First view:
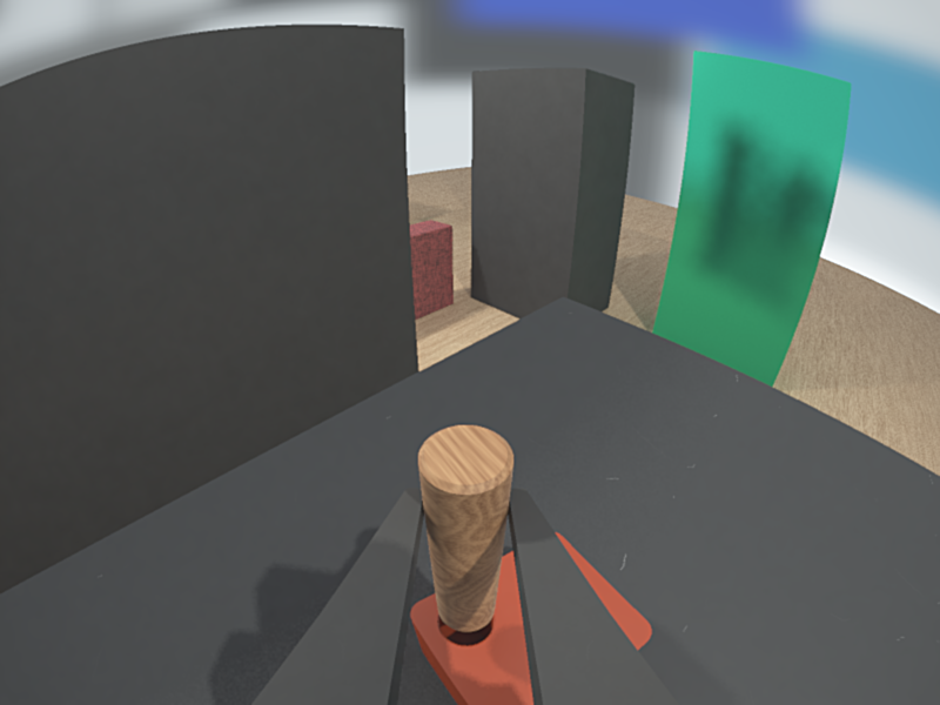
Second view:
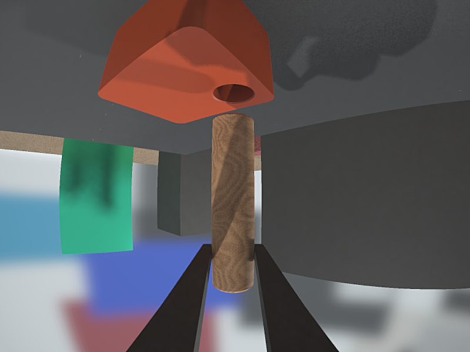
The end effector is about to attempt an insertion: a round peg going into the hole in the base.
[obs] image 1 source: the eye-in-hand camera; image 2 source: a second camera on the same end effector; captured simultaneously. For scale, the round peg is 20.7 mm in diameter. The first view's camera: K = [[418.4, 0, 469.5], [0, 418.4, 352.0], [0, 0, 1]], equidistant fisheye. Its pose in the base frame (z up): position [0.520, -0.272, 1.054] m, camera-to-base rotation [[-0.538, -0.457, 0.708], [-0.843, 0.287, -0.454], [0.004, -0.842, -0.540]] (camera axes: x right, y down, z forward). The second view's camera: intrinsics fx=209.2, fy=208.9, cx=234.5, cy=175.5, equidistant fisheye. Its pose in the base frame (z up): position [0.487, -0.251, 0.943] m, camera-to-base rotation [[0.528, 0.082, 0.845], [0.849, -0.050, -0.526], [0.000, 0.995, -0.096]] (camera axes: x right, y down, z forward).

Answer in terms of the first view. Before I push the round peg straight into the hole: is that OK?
Yes. It's lined up and straight, so slide it straight in.

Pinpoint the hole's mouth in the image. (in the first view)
(466, 621)

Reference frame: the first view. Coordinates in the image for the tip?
(466, 607)

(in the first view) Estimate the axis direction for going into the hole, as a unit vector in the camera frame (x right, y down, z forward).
[0.00, 0.84, 0.54]

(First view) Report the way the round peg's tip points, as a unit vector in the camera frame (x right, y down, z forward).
[-0.01, 0.84, 0.53]

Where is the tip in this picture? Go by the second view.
(233, 119)

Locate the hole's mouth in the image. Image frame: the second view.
(233, 94)

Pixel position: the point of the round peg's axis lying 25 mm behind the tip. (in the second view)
(233, 167)

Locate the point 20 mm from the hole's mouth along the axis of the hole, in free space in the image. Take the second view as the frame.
(233, 130)

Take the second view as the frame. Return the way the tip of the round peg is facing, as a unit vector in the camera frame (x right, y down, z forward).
[0.00, -1.00, 0.09]

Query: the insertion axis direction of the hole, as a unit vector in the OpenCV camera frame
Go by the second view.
[0.00, -1.00, 0.10]

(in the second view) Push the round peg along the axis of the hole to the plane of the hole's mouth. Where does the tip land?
(233, 94)

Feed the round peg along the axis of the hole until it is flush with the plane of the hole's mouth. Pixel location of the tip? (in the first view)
(466, 620)
